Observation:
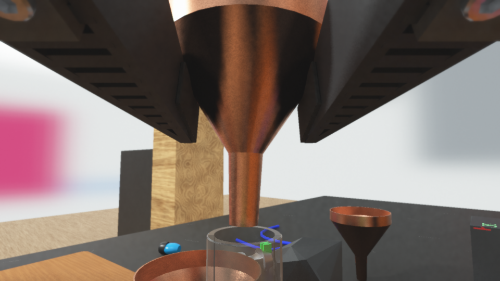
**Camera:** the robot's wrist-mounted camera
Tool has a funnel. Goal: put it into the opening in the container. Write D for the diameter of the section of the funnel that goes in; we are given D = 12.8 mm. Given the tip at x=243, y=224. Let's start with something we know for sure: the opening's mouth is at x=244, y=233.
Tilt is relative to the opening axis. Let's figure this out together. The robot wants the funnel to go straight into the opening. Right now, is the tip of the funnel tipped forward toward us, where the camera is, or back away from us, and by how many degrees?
Forward toward us, 3 degrees.

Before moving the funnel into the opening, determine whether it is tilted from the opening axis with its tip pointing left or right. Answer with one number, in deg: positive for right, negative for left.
-2

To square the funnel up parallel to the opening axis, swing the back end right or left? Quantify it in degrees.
Left, 2°

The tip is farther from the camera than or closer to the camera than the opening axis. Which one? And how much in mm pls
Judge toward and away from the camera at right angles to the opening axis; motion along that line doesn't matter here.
Farther, 5.3 mm

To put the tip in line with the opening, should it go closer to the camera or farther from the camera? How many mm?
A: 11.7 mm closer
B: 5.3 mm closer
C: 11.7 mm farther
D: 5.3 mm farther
B
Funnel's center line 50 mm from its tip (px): x=247, y=88
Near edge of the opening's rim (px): x=244, y=242
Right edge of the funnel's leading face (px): x=258, y=224
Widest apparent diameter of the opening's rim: 61 px
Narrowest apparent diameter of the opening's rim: 16 px
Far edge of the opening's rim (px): x=244, y=226
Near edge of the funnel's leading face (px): x=243, y=227
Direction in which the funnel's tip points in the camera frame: [-0.03, 0.99, -0.13]
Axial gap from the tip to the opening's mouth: 2.0 mm
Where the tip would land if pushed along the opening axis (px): x=243, y=229
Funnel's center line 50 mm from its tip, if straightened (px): x=243, y=86
